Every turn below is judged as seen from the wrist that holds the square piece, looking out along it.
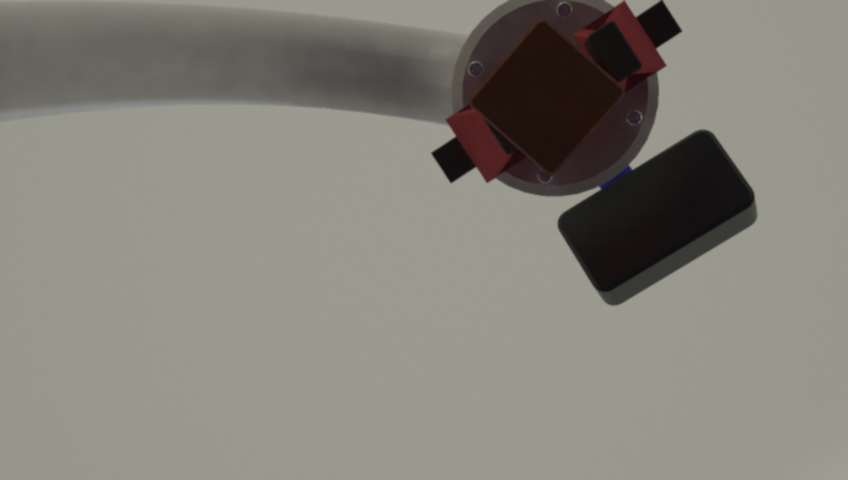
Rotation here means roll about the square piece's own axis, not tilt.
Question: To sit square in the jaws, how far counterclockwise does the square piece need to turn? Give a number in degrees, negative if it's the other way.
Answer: +15
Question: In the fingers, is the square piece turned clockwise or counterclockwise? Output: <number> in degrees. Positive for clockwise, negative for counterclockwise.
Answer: +15
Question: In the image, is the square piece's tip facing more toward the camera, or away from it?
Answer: toward
